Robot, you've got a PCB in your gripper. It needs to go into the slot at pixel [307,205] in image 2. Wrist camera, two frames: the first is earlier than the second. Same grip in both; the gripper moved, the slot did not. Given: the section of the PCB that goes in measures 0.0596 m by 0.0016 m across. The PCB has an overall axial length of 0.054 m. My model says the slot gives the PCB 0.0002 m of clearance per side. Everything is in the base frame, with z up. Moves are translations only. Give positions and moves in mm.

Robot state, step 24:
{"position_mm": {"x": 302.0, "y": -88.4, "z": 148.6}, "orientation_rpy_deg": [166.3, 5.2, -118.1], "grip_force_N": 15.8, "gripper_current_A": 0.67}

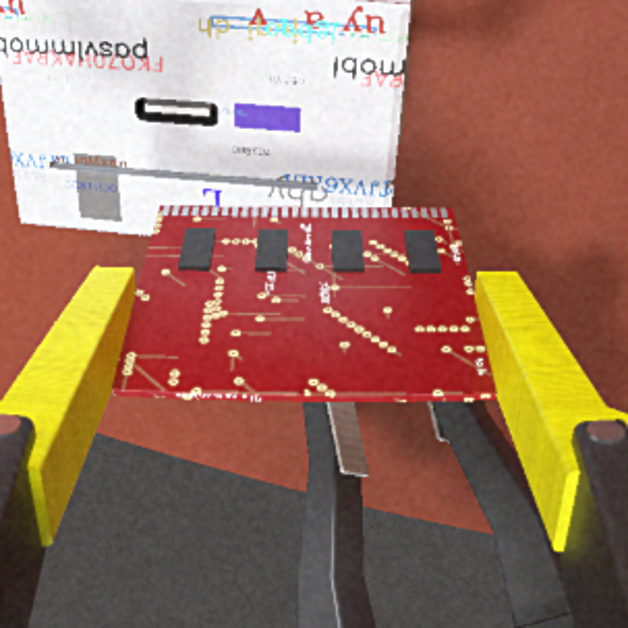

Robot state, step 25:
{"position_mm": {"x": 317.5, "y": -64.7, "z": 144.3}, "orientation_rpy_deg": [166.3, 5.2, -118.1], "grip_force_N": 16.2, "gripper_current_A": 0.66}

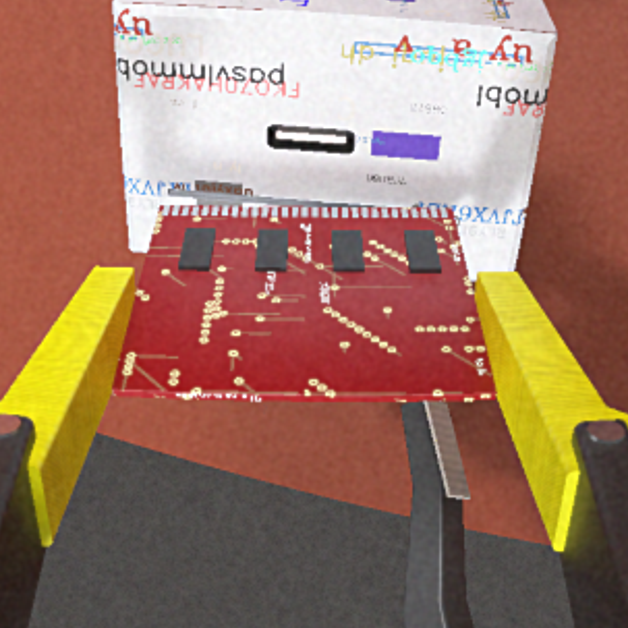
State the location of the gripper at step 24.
{"x": 302.0, "y": -88.4, "z": 148.6}
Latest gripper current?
0.66 A
